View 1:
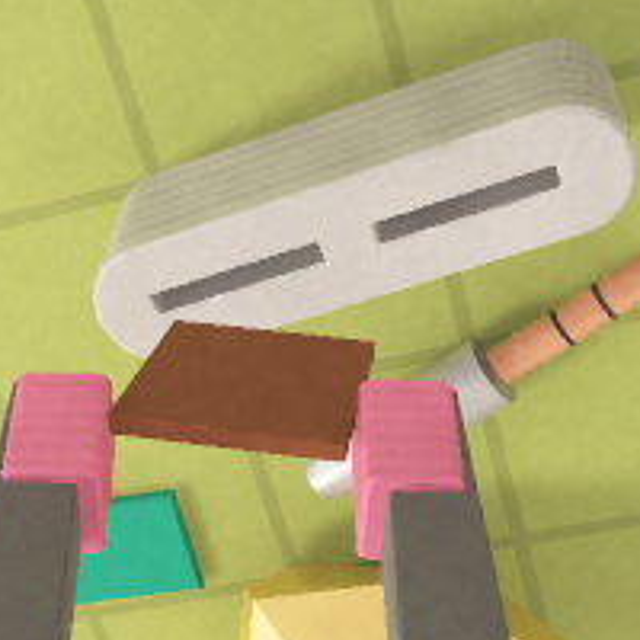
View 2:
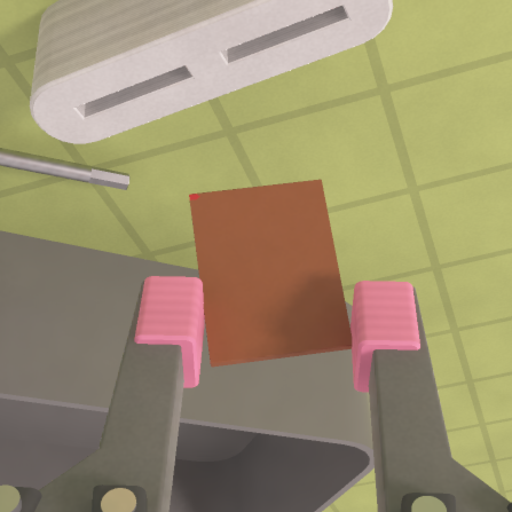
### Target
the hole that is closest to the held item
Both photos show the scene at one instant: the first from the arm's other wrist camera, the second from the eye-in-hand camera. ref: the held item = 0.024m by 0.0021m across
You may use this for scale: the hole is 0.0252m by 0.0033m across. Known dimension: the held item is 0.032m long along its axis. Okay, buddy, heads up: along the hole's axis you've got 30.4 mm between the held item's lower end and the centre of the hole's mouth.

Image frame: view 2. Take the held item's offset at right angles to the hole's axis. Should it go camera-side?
Yes.

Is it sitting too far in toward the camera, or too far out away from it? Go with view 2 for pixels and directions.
Too far out away from it

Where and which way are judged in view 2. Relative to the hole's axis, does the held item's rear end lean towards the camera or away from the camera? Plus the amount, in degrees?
12° away

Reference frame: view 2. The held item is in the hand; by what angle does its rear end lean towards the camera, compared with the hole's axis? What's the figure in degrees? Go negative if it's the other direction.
-12

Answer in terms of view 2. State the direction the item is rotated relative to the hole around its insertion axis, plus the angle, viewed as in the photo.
clockwise, 24°

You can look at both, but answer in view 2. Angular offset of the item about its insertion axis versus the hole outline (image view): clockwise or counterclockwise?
clockwise
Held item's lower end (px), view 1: (273, 338)
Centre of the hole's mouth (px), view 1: (237, 279)
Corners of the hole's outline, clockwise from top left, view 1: (150, 296), (317, 242), (326, 262), (159, 315)
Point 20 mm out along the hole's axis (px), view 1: (222, 353)
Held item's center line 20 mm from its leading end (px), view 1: (245, 396)
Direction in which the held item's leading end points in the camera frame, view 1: [0.19, -0.33, 0.92]
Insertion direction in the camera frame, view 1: [0.11, -0.53, 0.84]
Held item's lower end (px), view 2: (255, 188)
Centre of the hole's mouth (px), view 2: (283, 36)
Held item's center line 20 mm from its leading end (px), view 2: (271, 290)
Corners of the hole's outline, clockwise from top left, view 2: (220, 52), (342, 6), (348, 19), (228, 64)
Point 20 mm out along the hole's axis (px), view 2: (291, 110)
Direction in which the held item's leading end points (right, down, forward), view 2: [-0.14, -0.91, 0.39]
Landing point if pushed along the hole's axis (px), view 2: (247, 73)
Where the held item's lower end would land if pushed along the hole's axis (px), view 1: (290, 224)

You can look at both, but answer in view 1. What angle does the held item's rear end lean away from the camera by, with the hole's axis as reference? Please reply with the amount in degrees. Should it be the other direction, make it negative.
-11

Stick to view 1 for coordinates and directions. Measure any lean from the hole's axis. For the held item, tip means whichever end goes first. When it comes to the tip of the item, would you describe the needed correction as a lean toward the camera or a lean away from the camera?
Toward
